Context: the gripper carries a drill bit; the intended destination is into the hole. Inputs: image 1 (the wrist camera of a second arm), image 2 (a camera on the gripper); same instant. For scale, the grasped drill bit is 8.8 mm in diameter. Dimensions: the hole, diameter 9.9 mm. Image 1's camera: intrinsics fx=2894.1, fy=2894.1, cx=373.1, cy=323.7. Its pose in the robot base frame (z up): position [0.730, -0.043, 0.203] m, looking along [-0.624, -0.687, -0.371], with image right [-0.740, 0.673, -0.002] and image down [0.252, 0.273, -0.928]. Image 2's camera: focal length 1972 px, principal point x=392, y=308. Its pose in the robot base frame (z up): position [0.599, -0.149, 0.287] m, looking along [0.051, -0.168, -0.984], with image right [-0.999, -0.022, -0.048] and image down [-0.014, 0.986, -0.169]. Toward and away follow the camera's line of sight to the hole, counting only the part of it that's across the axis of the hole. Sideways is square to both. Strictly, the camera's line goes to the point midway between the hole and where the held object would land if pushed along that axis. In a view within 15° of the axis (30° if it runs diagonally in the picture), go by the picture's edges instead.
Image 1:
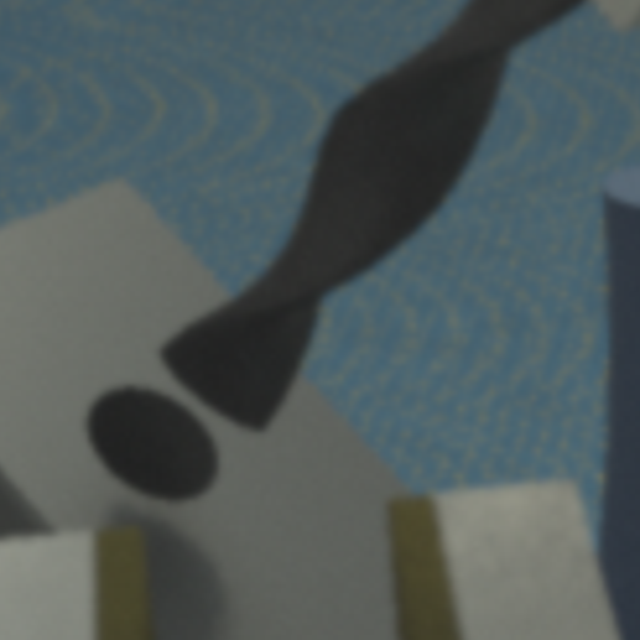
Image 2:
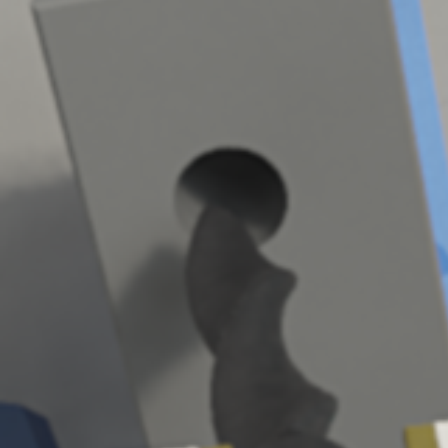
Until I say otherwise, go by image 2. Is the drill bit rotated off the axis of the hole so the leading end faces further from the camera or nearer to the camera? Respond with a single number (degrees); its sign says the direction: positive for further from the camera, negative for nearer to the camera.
1

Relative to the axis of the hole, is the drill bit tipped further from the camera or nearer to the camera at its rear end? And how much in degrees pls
1° nearer

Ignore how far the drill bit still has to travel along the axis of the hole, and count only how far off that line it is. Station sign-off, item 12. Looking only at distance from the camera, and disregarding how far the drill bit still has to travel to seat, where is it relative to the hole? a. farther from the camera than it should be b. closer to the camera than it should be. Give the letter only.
a

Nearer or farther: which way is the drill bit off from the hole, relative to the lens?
Farther

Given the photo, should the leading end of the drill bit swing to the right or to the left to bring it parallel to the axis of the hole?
right

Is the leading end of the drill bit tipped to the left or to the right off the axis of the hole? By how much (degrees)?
6° left
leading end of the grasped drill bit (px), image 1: x=212, y=389
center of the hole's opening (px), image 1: x=153, y=443
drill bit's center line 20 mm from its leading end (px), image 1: x=371, y=180
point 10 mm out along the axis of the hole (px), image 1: x=216, y=350
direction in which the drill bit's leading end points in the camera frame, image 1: [-0.53, 0.66, 0.53]
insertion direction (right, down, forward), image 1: [-0.46, 0.64, 0.62]
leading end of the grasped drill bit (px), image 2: x=232, y=249
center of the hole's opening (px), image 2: x=230, y=200
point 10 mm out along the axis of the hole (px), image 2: x=229, y=245
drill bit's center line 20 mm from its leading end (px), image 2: x=258, y=350
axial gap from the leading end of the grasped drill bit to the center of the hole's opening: 7.5 mm
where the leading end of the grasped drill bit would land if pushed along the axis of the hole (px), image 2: x=233, y=215
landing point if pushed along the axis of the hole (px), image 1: x=165, y=458

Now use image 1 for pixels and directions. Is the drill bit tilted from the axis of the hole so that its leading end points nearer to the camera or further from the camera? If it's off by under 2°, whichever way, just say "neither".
nearer

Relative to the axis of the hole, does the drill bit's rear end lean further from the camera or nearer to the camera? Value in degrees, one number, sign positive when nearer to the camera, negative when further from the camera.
-6
